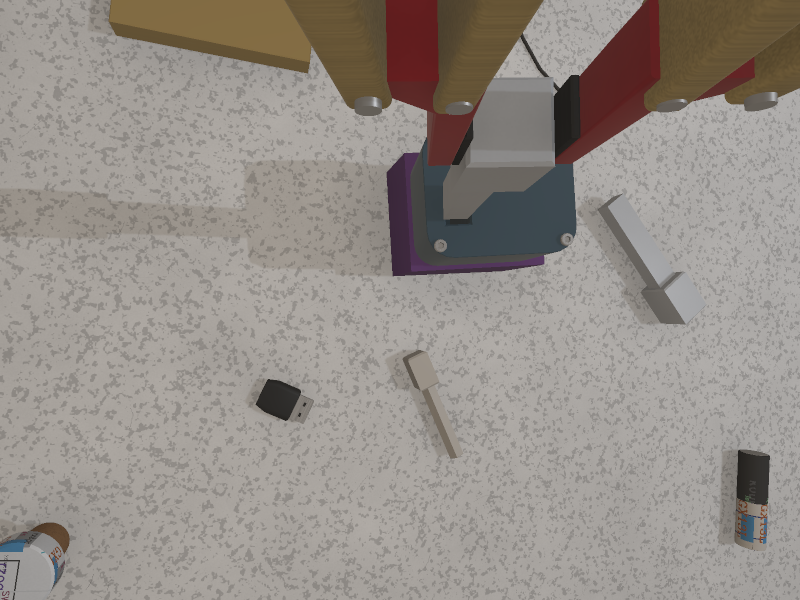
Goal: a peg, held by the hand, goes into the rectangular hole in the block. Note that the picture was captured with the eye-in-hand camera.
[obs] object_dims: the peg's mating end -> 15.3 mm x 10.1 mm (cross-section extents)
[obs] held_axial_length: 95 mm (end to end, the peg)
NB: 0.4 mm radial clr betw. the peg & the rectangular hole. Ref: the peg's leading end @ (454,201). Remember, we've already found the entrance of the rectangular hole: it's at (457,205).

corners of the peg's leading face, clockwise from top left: (442,183), (466,183), (467,218), (443,219)

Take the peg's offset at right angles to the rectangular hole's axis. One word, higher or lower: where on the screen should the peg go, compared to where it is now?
lower

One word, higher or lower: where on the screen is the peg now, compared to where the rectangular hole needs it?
higher

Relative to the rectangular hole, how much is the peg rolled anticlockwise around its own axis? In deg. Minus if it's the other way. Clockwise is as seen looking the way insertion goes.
-2
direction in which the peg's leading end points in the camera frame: [-0.02, 0.01, 1.00]
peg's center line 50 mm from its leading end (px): (476,170)
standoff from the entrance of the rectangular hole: 0.0060 m
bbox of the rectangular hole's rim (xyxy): [444, 187, 470, 224]
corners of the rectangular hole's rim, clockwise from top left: (444,188), (468,187), (470,223), (446,224)
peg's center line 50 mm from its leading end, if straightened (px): (485,169)

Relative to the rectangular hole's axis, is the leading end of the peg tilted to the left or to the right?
right

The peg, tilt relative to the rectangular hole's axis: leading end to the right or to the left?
right
